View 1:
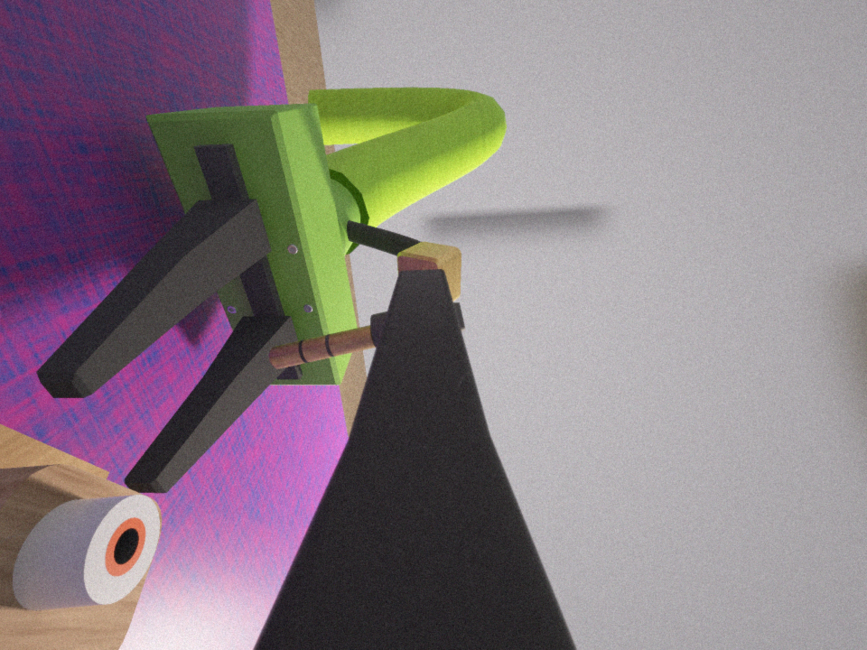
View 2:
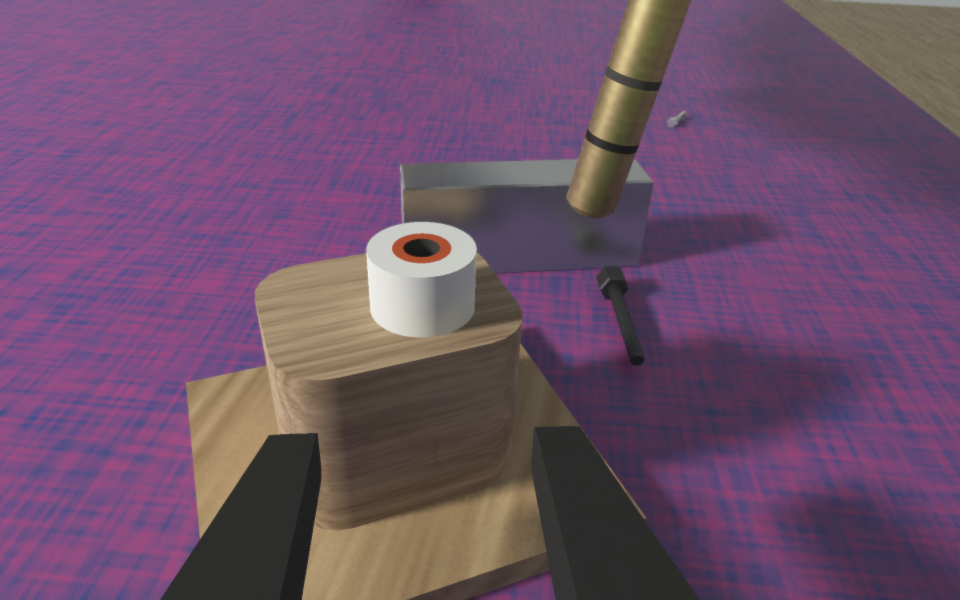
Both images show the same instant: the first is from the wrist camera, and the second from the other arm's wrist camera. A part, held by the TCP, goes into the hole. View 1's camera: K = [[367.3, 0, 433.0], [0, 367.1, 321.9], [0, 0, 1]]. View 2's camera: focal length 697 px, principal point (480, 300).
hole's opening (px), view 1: (126, 545)
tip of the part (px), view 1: (273, 358)
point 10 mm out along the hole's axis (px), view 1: (172, 542)
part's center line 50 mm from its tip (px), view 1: (448, 319)
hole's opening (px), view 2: (421, 247)
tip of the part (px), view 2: (588, 209)
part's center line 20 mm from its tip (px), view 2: (642, 49)
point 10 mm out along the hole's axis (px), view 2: (420, 200)
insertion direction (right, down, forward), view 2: [-0.03, 0.82, 0.57]
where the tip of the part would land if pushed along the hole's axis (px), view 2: (566, 373)
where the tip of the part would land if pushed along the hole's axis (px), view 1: (173, 365)
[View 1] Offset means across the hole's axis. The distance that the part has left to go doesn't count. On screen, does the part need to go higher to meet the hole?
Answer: No
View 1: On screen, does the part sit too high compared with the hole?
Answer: Yes
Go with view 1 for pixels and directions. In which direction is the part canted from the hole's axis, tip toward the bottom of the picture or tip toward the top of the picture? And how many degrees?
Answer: down, 6.8°
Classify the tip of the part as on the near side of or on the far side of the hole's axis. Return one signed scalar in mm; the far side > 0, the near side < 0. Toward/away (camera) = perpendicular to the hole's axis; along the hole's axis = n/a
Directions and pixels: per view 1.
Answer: 8.5
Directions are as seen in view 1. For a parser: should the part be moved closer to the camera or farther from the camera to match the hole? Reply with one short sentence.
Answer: It should be moved closer to the camera.
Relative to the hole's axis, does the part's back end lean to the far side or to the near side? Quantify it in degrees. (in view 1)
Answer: near side, 8.2°
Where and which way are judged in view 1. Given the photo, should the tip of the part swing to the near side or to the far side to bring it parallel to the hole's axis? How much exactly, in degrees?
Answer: near side, 8.2°
